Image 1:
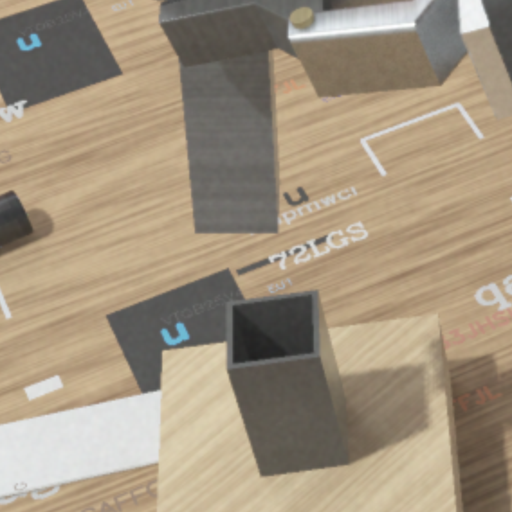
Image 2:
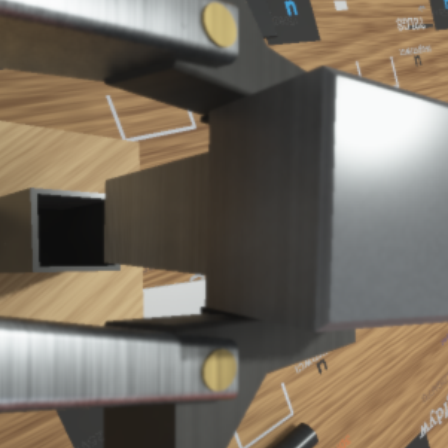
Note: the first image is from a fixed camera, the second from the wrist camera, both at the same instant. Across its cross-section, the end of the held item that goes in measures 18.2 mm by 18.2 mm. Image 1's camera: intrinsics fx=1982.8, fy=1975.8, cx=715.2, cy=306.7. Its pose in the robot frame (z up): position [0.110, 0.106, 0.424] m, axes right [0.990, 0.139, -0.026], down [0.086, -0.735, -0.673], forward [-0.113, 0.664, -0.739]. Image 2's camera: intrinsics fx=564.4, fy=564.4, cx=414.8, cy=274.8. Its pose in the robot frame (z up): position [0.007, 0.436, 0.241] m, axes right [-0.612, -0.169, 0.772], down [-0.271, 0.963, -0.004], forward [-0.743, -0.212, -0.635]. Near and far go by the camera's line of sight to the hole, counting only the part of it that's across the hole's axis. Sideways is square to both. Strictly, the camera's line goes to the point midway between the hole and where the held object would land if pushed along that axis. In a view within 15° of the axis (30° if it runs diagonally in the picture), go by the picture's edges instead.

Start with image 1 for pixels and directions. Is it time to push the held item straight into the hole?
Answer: Not yet. Tilt the held item's rear end 9 degrees left, pivoting on its tip. Then push it straight in.
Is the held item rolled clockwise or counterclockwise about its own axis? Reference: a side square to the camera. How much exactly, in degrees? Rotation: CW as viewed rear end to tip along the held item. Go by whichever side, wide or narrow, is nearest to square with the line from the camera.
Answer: Clockwise, 5 degrees
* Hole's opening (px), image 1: [272, 328]
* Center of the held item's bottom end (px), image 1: [238, 207]
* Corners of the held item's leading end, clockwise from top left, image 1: [198, 181], [280, 181], [278, 233], [194, 233]
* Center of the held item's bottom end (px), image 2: [148, 224]
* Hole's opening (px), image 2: [78, 231]
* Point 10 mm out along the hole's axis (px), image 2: [92, 229]
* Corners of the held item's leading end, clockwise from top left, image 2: [105, 180], [188, 188], [186, 263], [103, 262]
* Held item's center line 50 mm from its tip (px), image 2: [244, 219]
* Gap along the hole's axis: 41.2 mm
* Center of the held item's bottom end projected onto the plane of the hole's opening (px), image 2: [78, 233]
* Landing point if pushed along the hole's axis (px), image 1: [272, 327]
